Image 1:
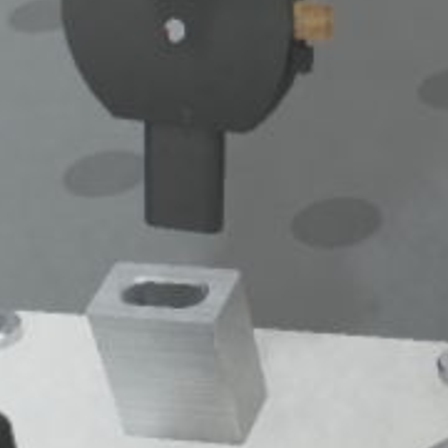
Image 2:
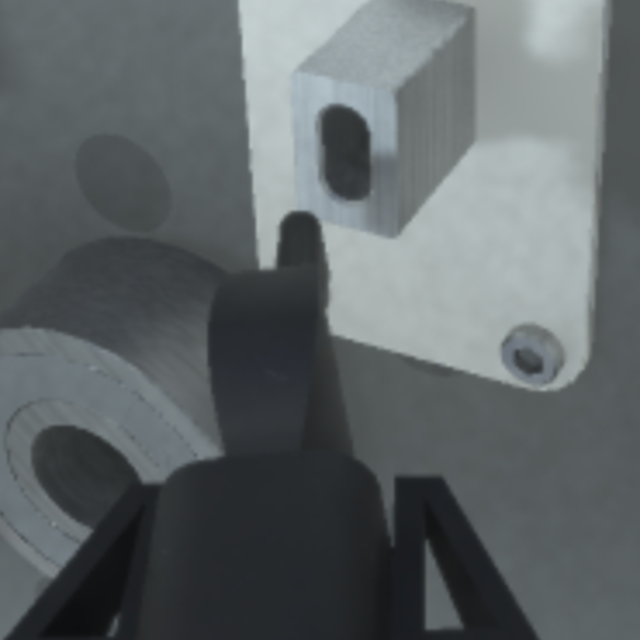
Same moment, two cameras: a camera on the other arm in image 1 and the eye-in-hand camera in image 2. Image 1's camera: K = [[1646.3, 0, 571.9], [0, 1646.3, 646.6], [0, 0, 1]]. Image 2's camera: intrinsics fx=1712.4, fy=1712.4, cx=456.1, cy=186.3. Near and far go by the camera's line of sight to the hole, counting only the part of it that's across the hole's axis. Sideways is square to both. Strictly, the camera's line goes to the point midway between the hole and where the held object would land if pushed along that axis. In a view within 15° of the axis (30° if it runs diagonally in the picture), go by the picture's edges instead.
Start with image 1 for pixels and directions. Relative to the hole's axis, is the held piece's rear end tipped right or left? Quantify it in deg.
Right, 15 degrees
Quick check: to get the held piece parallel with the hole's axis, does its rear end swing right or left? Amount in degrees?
Left, 15 degrees
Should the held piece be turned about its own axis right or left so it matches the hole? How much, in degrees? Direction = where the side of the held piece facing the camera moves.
Left, 5 degrees
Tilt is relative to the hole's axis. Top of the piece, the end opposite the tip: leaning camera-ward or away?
Away
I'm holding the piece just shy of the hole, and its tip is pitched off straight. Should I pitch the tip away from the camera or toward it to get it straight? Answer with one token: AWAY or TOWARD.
AWAY
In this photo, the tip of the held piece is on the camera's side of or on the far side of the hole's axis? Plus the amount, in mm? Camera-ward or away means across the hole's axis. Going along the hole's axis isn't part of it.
Camera's side, 1.7 mm
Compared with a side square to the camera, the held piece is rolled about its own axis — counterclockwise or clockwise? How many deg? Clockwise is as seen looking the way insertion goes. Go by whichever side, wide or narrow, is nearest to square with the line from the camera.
Clockwise, 17 degrees
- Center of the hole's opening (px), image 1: [163, 292]
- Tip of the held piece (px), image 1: [183, 227]
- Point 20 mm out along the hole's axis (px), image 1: [119, 132]
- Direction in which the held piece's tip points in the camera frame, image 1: [-0.11, 0.91, 0.40]
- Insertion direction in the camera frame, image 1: [0.05, 0.68, 0.73]
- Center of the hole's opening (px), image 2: [344, 156]
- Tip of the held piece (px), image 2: [305, 247]
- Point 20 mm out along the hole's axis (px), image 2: [230, 278]
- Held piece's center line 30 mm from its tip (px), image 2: [282, 512]
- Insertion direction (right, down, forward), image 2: [0.40, -0.50, 0.77]
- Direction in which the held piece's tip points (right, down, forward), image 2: [-0.02, -0.61, 0.79]
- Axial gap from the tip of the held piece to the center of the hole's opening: 8.5 mm
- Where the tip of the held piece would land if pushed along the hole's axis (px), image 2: [349, 197]
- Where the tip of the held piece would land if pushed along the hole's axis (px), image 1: [200, 292]
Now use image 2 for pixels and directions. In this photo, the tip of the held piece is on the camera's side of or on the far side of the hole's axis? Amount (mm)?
Far side, 3.2 mm
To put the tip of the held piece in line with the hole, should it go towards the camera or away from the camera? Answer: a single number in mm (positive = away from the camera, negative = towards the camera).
-3.2
